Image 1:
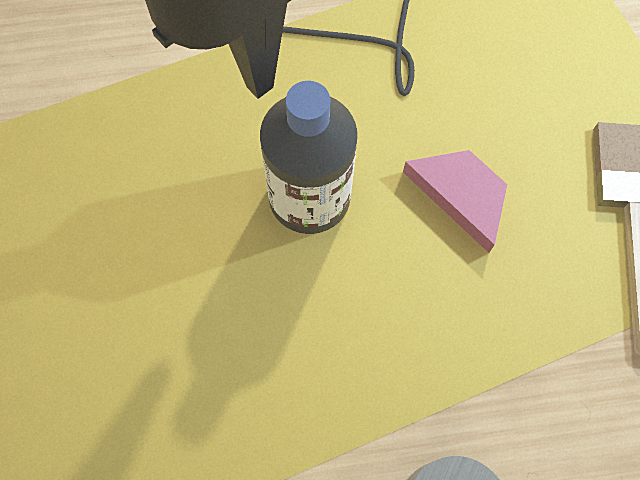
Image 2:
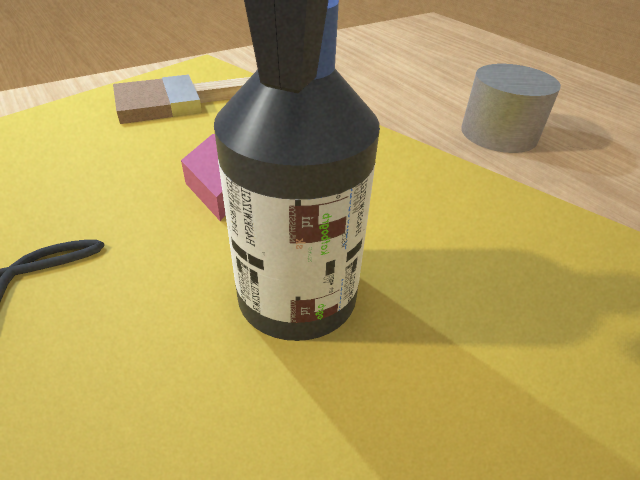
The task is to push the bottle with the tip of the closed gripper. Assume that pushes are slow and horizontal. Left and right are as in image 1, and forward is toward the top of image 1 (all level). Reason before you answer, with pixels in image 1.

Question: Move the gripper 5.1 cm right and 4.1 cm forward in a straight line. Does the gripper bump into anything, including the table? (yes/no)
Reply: Path of the gripper's tip: (260, 88) to (337, 36)
Height above the table: 13.4 cm to 13.4 cm
Nothing is in the way.
Answer: no
